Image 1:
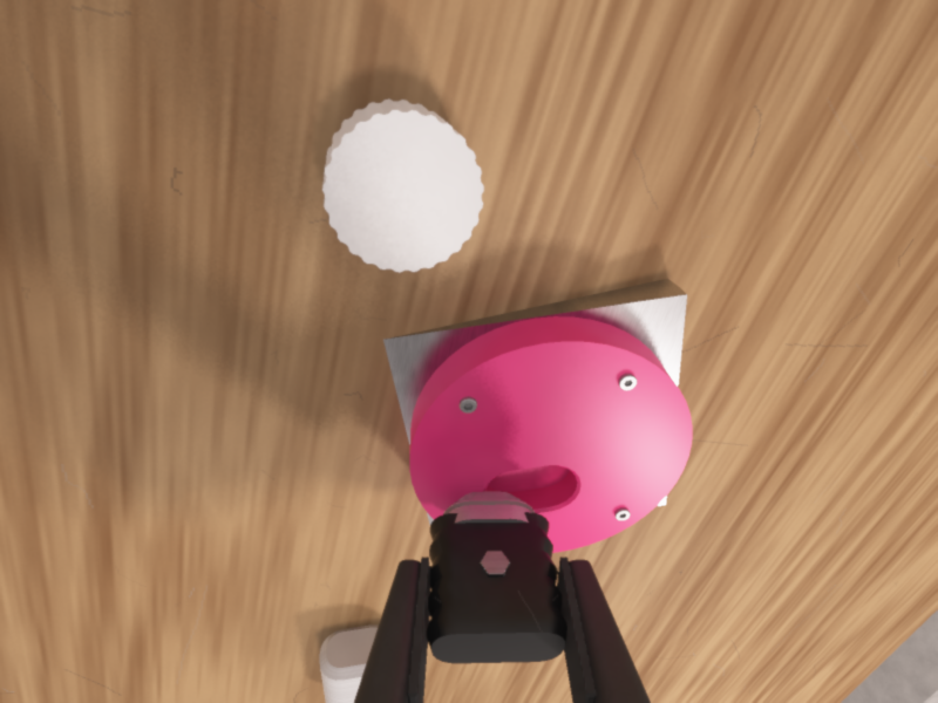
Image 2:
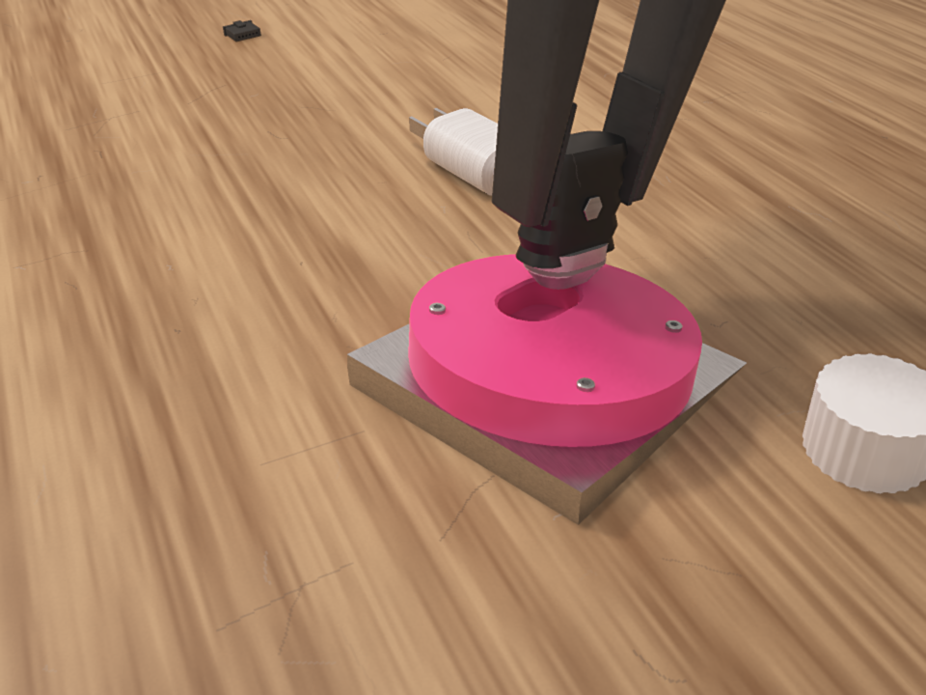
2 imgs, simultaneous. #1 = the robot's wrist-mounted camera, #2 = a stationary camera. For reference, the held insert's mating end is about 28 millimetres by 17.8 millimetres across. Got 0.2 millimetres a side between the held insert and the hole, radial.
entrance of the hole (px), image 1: (531, 491)
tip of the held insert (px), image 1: (487, 504)
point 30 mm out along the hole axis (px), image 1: (551, 579)
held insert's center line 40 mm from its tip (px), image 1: (497, 636)
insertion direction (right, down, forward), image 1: [-0.07, -0.53, 0.85]
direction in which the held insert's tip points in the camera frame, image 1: [-0.03, -0.57, 0.82]
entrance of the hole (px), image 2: (539, 298)
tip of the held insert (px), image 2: (562, 279)
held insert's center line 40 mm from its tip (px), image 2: (577, 151)
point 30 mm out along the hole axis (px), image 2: (550, 204)
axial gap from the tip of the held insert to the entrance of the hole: 1 mm
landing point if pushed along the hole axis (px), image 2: (562, 281)
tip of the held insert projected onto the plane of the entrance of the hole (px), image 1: (487, 502)
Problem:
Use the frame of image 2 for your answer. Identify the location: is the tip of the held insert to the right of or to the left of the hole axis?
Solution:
right
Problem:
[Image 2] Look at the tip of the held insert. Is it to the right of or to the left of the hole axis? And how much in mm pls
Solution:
right, 6 mm
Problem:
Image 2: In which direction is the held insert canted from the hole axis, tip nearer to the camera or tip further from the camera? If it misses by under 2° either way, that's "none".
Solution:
nearer
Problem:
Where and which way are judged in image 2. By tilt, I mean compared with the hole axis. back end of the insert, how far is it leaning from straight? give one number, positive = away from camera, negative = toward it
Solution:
+4°
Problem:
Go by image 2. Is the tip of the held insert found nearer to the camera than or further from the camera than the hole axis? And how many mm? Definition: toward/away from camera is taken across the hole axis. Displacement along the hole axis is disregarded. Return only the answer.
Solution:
further, 12 mm
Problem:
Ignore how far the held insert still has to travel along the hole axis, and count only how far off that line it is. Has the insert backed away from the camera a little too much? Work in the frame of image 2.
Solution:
Yes
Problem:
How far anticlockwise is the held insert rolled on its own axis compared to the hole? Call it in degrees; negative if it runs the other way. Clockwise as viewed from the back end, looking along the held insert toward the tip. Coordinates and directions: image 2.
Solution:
-9
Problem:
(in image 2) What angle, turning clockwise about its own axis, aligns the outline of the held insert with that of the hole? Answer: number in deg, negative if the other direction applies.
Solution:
-9
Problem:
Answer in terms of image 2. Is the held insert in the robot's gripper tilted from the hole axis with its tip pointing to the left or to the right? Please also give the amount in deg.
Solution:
right, 1°
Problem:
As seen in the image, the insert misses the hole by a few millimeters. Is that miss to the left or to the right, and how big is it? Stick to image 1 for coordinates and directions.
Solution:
To the left, 14 mm
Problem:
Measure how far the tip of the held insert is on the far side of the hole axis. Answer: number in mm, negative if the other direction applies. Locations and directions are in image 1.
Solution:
1
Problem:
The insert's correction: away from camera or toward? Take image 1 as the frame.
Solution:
Toward the camera.
